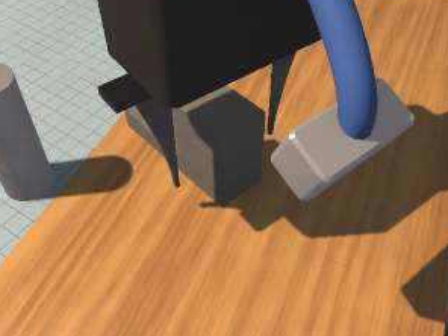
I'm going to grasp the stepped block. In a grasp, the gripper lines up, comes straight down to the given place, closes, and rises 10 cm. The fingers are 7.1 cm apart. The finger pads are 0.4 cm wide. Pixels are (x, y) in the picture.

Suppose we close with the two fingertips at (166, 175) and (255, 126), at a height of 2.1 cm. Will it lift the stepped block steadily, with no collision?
Yes.
